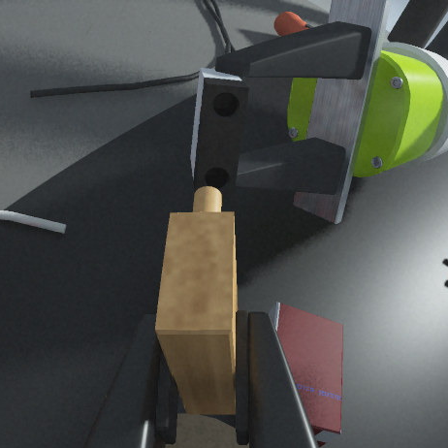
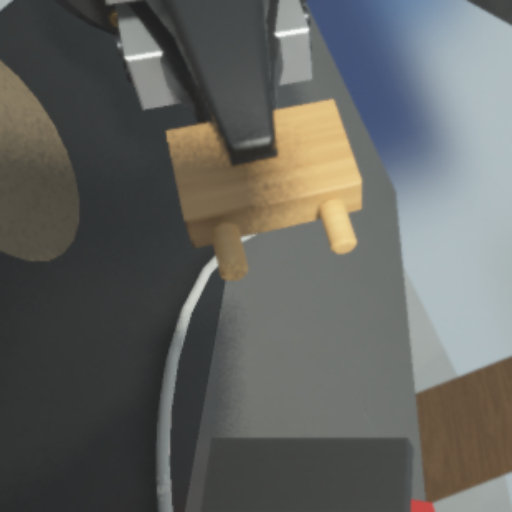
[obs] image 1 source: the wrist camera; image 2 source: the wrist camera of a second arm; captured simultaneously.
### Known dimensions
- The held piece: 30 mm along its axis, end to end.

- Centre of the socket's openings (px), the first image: (220, 143)
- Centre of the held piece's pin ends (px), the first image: (211, 230)
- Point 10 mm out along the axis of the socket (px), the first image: (225, 156)
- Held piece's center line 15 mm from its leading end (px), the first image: (208, 298)
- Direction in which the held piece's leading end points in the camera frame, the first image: [-0.02, -0.81, 0.59]
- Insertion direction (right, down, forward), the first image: [-0.16, -0.56, 0.82]
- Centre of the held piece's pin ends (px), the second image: (291, 261)
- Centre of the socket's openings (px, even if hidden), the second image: (316, 442)
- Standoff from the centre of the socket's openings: 30.6 mm
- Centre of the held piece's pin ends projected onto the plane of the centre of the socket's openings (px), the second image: (269, 446)
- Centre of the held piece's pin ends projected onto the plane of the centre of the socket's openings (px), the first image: (201, 173)
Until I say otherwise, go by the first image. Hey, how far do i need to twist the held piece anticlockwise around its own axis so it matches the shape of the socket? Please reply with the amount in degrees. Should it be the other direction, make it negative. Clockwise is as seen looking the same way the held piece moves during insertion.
-9.7
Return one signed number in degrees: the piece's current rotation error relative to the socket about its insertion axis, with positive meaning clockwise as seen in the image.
-9.7
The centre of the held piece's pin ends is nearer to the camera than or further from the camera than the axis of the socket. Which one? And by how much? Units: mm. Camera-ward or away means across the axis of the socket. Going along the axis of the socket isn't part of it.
Further, 6.3 mm
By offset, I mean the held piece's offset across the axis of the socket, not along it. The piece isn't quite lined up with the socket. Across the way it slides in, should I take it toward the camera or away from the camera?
toward
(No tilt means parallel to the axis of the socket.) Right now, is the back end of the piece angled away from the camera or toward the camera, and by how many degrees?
Away from the camera, 18.2 degrees
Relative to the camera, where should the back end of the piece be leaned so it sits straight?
Toward the camera
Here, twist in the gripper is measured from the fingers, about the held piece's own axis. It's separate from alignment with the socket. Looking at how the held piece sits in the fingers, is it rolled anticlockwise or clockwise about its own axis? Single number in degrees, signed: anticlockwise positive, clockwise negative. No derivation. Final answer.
0.0
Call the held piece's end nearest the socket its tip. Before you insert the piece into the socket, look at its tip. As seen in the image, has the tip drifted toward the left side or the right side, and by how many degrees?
The right side, 11.5 degrees
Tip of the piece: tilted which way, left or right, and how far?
11.5° to the right
